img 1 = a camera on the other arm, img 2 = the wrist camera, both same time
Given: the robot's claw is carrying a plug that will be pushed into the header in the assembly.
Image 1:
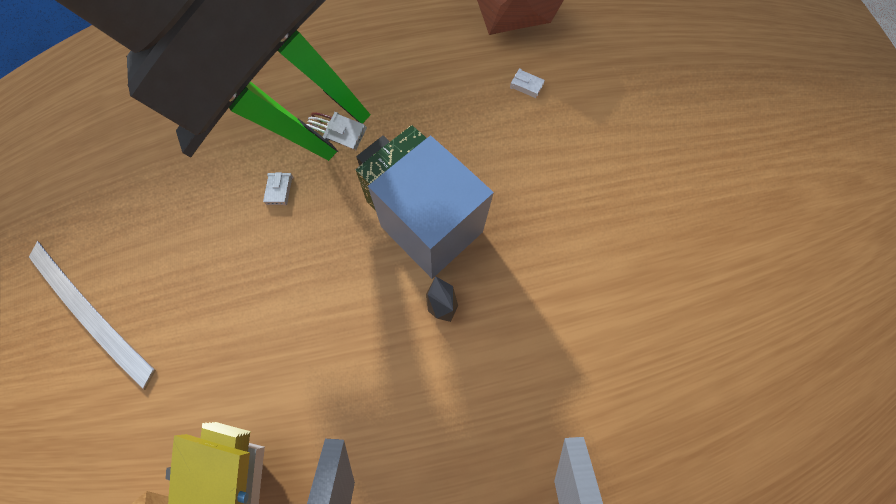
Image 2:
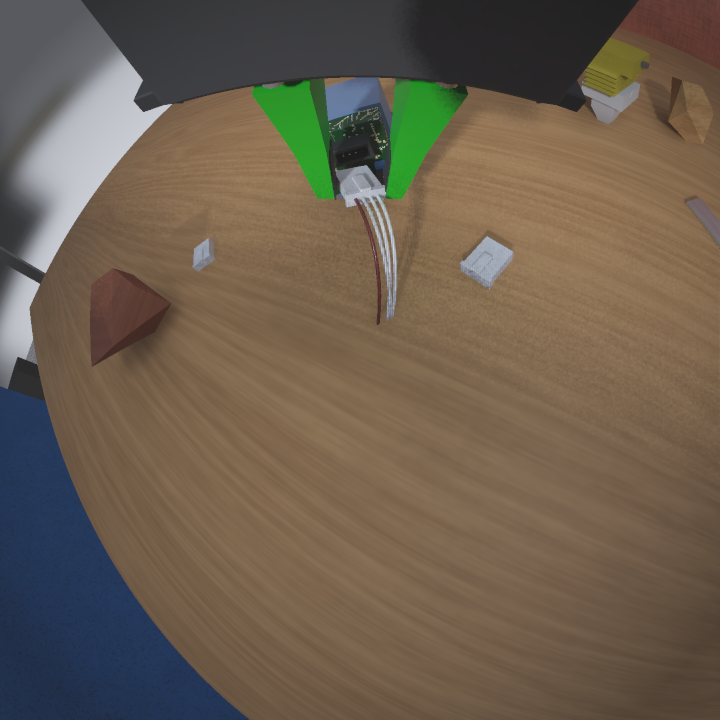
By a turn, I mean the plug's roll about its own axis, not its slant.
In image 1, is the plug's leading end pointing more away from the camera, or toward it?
Toward
